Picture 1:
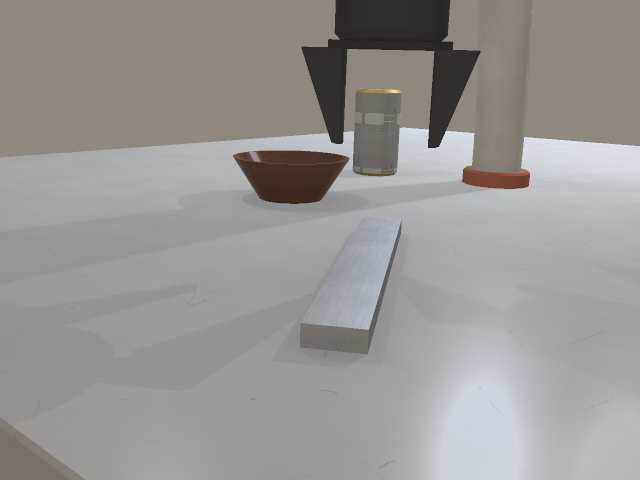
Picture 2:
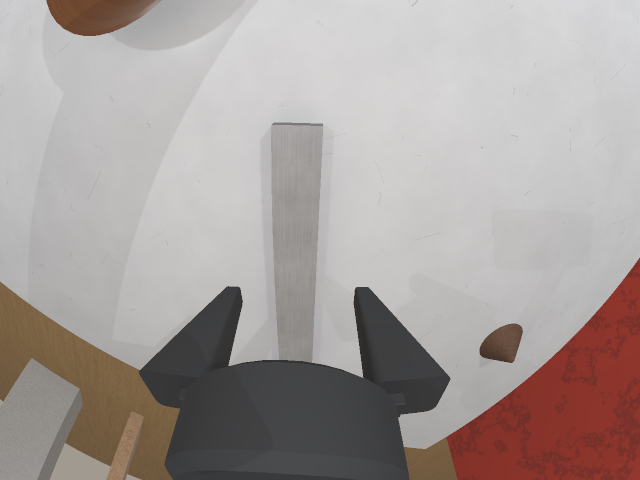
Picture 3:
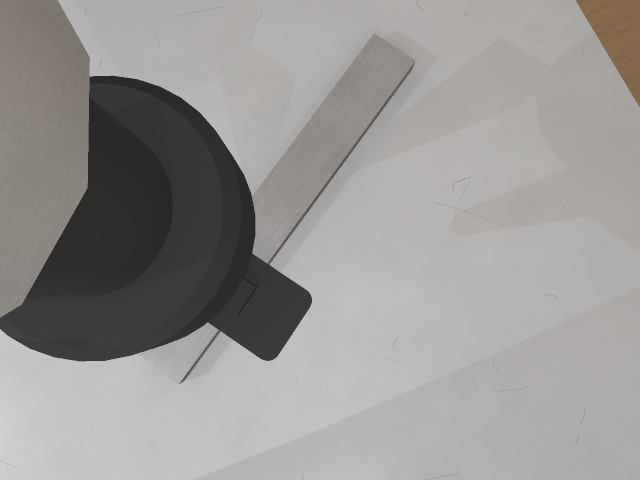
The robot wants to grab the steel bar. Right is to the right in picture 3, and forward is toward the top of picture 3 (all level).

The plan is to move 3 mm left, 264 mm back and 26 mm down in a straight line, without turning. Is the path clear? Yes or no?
Yes
